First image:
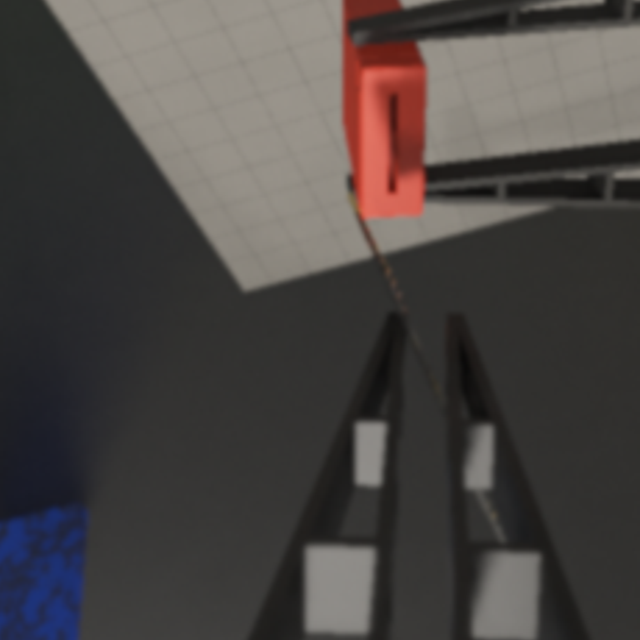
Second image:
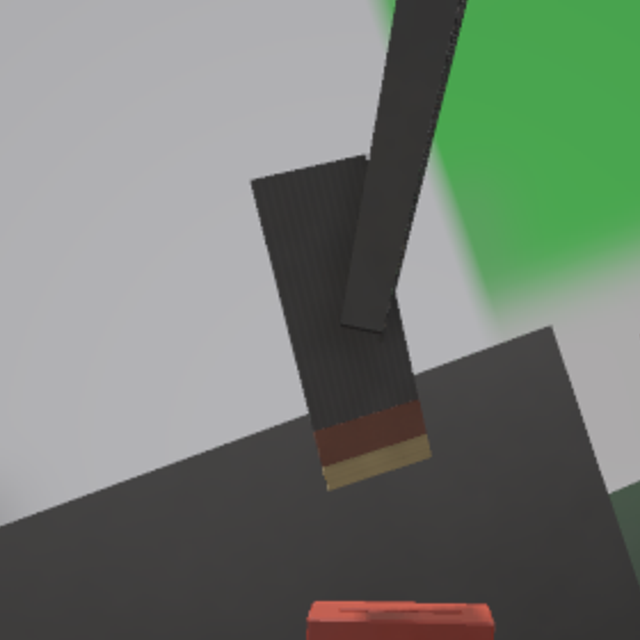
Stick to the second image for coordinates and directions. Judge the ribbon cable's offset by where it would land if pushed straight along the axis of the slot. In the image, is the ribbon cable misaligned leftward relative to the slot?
Yes

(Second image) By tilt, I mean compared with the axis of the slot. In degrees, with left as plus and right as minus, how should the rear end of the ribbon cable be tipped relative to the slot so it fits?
-13.1°

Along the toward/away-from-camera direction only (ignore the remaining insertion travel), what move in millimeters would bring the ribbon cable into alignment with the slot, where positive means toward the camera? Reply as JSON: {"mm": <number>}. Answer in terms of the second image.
{"mm": 6.7}

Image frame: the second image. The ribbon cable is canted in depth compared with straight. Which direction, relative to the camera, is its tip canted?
Away from the camera
